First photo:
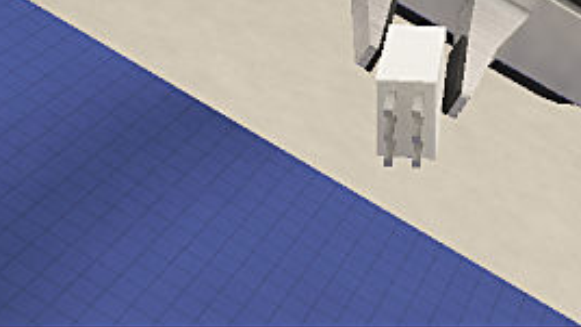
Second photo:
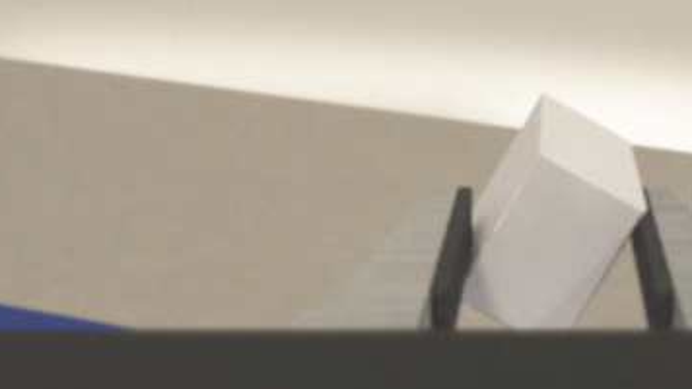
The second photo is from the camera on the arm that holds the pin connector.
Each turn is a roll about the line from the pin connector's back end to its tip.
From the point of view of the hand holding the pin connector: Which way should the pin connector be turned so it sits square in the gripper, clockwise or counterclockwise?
counterclockwise

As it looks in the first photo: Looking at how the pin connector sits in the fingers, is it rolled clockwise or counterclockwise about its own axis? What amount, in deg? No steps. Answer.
counterclockwise, 30 degrees
